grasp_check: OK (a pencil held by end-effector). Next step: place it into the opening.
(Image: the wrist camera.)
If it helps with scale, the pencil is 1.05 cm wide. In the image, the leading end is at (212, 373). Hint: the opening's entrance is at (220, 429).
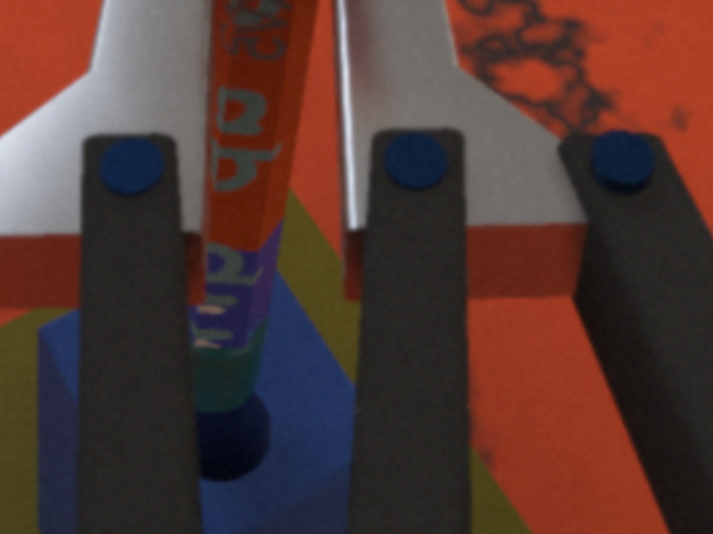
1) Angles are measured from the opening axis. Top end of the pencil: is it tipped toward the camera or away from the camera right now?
away

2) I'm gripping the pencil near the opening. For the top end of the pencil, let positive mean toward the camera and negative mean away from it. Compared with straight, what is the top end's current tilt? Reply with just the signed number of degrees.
-2

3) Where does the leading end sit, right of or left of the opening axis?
Left
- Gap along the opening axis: 8.8 mm
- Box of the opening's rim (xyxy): [169, 380, 271, 481]
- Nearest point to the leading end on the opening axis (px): (225, 386)
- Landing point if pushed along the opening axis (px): (208, 416)
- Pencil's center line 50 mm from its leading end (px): (254, 67)

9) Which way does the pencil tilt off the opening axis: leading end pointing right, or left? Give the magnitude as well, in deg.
Left, 1°

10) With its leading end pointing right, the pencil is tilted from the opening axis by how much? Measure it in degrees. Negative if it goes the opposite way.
-1
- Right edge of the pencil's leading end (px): (249, 377)

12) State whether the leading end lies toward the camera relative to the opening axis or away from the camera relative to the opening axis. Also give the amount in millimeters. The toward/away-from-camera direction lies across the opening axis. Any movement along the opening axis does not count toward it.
Away, 1.4 mm

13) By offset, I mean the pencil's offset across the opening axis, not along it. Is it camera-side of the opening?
No.
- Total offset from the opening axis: 2.2 mm
